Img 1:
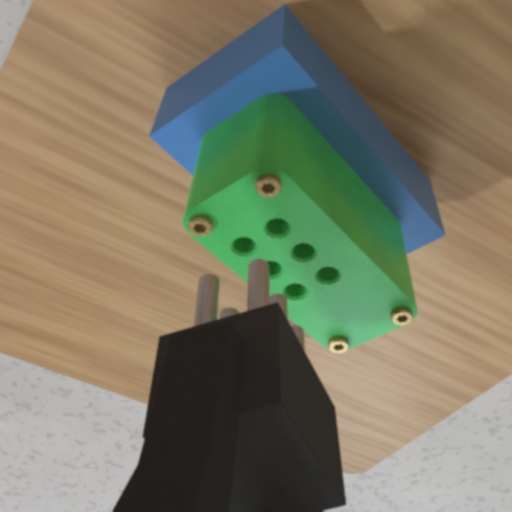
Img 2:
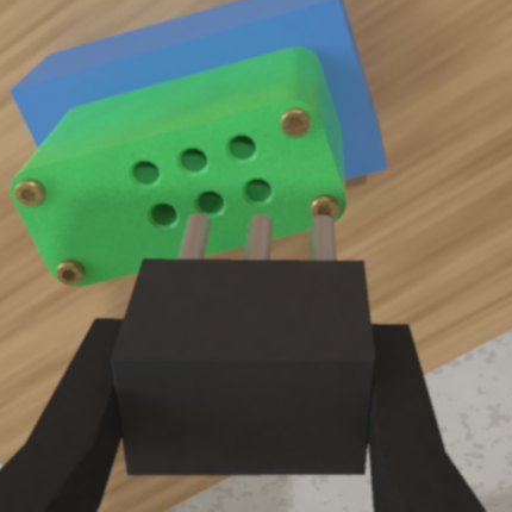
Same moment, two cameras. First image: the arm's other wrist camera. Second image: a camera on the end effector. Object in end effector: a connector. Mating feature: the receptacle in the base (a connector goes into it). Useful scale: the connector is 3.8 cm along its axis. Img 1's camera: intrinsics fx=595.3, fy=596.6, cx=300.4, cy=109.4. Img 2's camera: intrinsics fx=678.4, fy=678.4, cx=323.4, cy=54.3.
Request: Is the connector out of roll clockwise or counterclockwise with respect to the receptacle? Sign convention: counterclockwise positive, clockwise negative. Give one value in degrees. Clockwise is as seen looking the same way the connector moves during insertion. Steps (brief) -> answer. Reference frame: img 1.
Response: Across its leading end, its midline runs from (223, 316) to (283, 298)
Matched to the receptacle, that would run from (228, 321) to (278, 292)
So it's rolled about 18° clockwise
So: -18
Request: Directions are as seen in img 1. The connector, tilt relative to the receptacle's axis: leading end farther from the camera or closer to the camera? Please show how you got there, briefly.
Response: If it were straight, the connector would be seen about 52° from end-on
It's seen about 49° from end-on
Its back end leans 52 - 49 = 3° closer to the camera, so its leading end points farther from the camera
So: Farther
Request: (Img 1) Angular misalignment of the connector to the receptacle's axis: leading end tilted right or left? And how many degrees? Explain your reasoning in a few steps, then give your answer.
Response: Leading end at (253, 307)
30 mm back along its center line: (252, 431)
If it were straight, that would be at (243, 435)
The difference has a component of 9.0 px right
At about 5.18 px/mm, that's 9.0 / 5.18 = 1.7 mm
Its back end leans asin(1.7 / 30) = 3° that way, so its leading end points left
So: Left, 3°
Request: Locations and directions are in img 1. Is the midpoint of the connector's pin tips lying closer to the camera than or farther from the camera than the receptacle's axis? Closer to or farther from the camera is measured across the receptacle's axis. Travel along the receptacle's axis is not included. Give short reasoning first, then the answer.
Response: Img 1: leading end at (253, 307), receptacle at (286, 261)
Img 2: leading end at (261, 248), receptacle at (202, 183)
Let g be the gap along the axis, d the offset away from img 1's camera, and s the offset to the right in img 1
s ≈ -8.1 mm
In img 1 it looks 10.6 mm out along the axis: 0.74 g + 0.67 d + 0.02 s = 10.6
In img 2 it looks 14.9 mm across the axis (right is positive): -0.99 d - 0.1 s = 14.9
Solving: g = 27.4 mm, d = -14.2 mm
So: Closer
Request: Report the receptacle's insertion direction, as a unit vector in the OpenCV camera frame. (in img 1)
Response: [0.00, -0.55, 0.83]
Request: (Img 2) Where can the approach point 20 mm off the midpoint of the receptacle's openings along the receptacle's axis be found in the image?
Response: (186, 233)
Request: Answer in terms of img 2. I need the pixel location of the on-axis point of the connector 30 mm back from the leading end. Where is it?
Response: (249, 375)
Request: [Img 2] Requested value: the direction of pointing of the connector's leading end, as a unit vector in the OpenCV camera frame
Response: [-0.02, -0.41, 0.91]
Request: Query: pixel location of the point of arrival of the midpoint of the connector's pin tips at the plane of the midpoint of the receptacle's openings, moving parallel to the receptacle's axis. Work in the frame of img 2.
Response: (270, 177)
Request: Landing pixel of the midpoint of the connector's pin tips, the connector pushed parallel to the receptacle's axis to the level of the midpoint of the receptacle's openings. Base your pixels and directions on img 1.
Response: (259, 224)
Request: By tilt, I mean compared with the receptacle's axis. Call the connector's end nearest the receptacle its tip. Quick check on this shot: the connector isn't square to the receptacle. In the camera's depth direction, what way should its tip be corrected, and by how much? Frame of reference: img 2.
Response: Away from the camera, 4°
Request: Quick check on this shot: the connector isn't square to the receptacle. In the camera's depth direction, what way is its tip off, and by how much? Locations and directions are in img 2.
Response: Toward the camera, 4°
